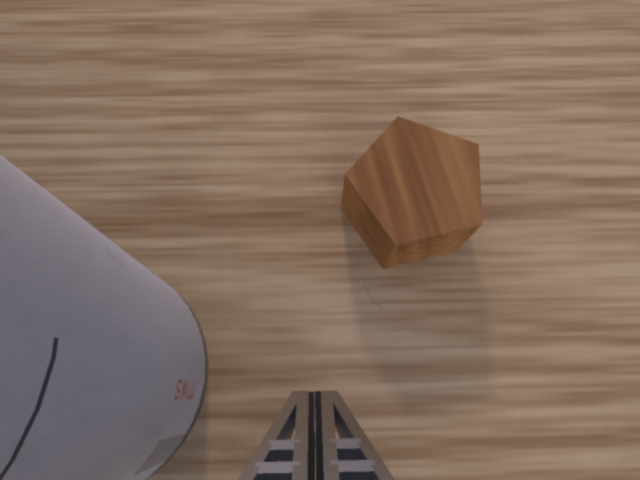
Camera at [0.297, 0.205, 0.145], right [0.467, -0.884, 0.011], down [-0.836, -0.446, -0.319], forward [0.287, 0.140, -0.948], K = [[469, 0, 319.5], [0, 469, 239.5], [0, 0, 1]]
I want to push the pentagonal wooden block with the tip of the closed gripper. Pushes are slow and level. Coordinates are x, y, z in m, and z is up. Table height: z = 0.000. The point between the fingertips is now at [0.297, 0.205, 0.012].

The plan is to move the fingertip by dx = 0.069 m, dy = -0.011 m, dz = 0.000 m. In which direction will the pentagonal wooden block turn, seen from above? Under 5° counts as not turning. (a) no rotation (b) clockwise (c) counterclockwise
c

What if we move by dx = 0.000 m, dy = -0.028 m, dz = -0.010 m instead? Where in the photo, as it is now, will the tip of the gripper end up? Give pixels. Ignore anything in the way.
[401, 446]
